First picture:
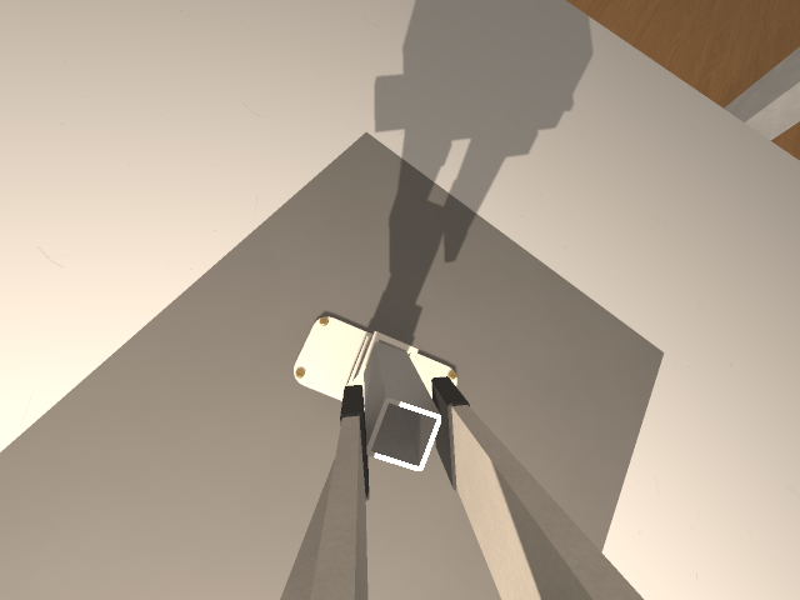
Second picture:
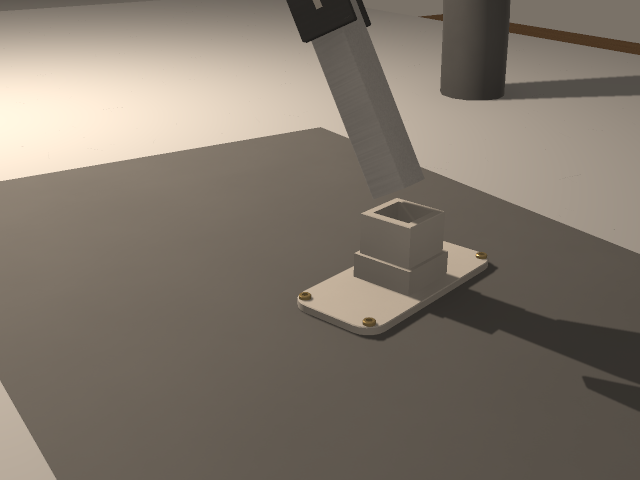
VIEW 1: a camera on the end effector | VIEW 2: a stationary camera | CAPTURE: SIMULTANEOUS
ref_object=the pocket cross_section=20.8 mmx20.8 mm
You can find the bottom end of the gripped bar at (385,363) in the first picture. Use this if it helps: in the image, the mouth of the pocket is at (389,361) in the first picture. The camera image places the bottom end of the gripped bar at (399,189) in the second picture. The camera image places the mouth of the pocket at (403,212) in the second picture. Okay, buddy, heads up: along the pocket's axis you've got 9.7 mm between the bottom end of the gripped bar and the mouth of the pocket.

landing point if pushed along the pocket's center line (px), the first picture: (382,367)
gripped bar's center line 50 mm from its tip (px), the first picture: (393,391)
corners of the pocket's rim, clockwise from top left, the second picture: (373,212), (398,201), (433,211), (408,223)
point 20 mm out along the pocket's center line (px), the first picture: (398,352)
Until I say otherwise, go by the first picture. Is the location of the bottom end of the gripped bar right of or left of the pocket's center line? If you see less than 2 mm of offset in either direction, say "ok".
left
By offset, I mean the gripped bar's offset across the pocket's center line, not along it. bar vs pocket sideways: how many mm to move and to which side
4 mm, right
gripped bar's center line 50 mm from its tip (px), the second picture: (361,91)
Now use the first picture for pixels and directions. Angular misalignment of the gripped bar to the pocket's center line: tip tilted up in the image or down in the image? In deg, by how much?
up, 27 degrees
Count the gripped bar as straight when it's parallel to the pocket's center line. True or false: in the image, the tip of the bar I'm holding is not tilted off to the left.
True
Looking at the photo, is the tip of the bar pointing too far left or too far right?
It's pointing too far right.
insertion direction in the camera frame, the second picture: [-0.01, 0.92, 0.38]
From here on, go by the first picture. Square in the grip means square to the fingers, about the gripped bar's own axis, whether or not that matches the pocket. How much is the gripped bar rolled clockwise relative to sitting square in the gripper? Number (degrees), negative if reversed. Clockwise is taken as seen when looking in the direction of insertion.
+24
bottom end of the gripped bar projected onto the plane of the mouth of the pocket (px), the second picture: (398,208)
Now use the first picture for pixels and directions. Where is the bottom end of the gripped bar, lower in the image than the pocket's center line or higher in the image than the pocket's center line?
lower
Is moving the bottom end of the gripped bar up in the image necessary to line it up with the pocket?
yes
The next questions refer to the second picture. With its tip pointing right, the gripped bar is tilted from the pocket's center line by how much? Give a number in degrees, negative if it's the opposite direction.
+24
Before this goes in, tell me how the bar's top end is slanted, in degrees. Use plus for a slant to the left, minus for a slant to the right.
+24°
